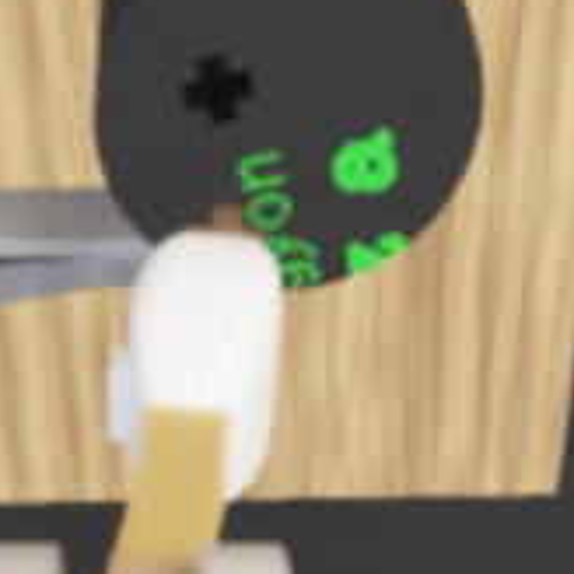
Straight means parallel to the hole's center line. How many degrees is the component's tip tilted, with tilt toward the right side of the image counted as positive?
8°
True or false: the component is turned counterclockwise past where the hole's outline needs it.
False
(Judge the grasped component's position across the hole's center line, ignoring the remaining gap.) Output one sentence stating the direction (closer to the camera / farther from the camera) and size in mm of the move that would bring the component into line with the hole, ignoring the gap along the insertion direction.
Move it 1.6 mm closer to the camera.
